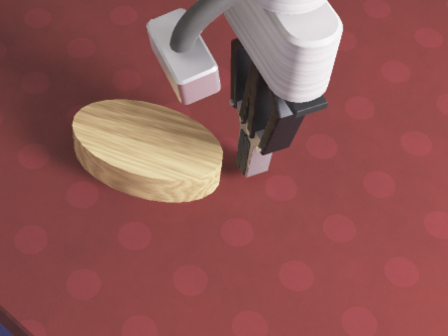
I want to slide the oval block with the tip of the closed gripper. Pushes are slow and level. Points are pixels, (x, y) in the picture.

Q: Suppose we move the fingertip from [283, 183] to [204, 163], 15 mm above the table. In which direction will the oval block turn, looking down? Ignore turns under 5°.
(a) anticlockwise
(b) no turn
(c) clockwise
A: b
